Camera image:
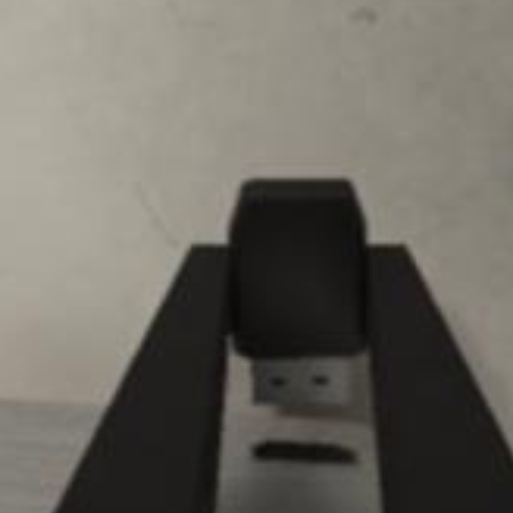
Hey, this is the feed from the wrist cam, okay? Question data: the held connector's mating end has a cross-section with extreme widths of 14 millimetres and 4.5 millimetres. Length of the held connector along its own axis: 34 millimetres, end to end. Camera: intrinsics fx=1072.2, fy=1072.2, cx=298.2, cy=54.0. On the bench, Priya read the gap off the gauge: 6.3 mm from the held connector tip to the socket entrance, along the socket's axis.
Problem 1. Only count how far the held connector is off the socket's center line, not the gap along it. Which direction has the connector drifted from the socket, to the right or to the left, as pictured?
It has drifted to the left.
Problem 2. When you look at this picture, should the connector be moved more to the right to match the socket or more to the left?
right
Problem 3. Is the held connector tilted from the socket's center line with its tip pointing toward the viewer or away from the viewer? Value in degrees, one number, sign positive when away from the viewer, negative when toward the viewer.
11.1
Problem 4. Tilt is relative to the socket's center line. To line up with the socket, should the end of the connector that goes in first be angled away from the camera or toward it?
toward
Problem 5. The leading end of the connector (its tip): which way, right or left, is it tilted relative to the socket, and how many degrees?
Right, 4.5°
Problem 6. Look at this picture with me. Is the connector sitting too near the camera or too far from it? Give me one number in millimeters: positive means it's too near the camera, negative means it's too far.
-5 mm
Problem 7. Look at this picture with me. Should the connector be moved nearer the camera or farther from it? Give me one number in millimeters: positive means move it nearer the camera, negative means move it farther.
+5 mm
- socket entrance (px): (303, 452)
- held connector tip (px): (300, 395)
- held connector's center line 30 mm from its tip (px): (297, 217)
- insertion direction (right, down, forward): [-0.08, 0.98, 0.19]
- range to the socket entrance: 16.5 cm
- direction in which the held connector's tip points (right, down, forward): [0.01, 0.93, 0.37]
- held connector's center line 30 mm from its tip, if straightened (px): (316, 200)
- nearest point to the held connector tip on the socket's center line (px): (307, 412)
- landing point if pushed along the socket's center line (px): (297, 434)
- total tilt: 11.9°
